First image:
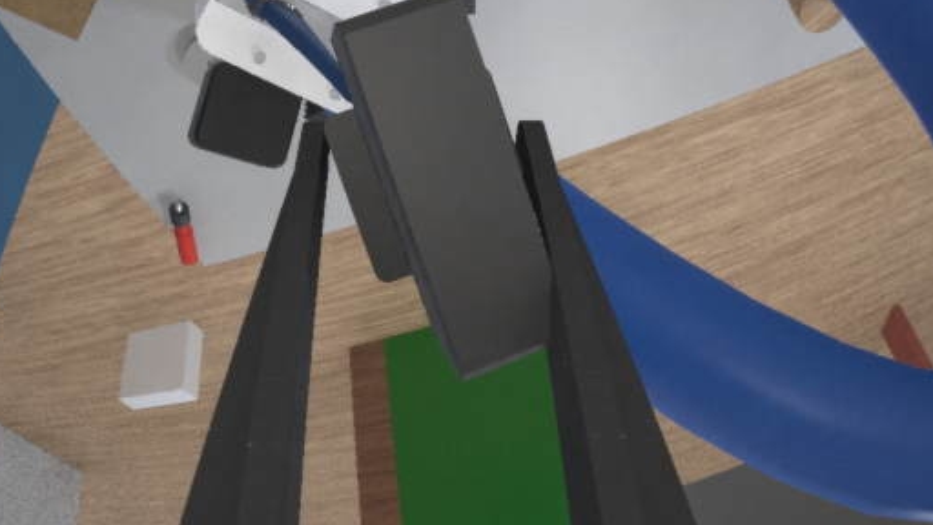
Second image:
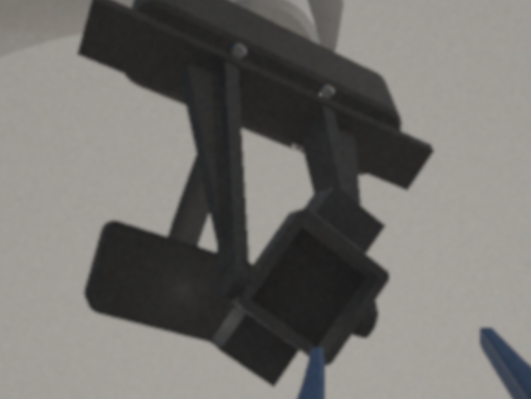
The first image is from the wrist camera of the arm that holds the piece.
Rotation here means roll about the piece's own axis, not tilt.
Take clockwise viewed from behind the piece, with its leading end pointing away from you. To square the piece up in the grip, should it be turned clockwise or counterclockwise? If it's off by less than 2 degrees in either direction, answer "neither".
clockwise

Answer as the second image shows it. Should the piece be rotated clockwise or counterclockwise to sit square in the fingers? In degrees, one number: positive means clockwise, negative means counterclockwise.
-19

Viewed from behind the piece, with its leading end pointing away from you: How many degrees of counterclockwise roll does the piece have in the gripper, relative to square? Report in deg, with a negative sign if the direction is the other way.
+19
